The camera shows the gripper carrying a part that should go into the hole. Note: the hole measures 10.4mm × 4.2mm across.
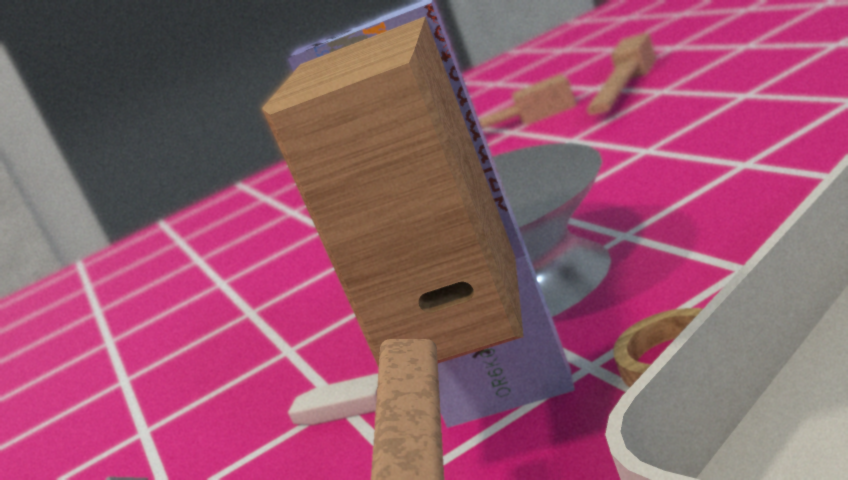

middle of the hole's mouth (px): (445, 297)
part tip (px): (408, 348)
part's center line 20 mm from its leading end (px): (408, 408)
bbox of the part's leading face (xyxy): [380, 339, 436, 358]
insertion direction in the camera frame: [0.05, -0.38, 0.93]
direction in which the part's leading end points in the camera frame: [-0.01, -0.35, 0.94]
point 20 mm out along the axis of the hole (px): (442, 351)
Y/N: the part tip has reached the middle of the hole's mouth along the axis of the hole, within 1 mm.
no
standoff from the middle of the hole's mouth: 7.4 mm
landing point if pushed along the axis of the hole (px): (411, 329)
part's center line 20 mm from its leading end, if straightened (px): (399, 411)
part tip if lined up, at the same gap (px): (444, 315)
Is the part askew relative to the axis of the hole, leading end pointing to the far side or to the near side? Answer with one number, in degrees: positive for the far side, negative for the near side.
2
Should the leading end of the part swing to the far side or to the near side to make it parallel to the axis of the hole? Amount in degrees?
2° to the near side
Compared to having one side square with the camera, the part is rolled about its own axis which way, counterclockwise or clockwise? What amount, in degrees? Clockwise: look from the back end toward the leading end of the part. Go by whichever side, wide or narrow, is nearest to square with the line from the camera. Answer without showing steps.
0°
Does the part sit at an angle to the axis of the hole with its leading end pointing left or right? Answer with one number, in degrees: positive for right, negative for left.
-4
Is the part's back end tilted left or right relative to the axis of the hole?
right
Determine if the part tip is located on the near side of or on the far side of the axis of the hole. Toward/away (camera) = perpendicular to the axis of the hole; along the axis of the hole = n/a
far side
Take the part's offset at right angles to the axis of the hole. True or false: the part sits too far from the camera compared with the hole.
True
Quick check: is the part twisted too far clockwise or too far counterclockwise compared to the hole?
clockwise
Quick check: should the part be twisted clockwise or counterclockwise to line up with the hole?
counterclockwise
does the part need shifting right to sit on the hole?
yes
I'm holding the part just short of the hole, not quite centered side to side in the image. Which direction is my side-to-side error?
Leftward.
